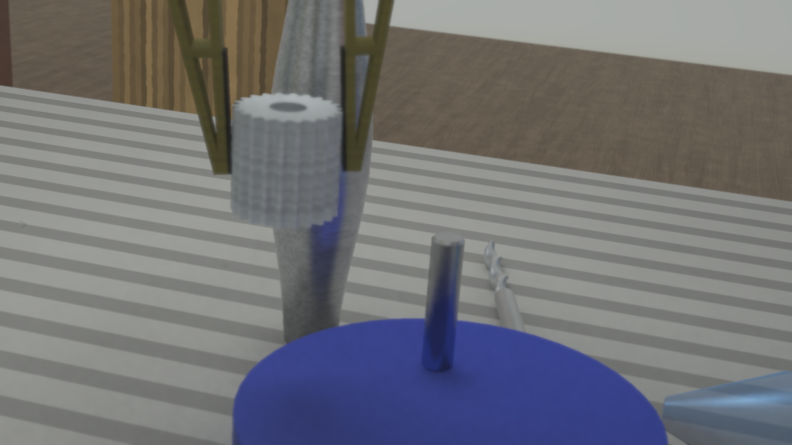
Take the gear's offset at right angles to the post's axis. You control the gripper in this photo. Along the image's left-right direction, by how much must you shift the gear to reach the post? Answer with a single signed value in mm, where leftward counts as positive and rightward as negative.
-38.0 mm

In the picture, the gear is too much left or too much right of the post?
Too much left

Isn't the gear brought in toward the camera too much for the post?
Yes

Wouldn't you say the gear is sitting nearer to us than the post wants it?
Yes
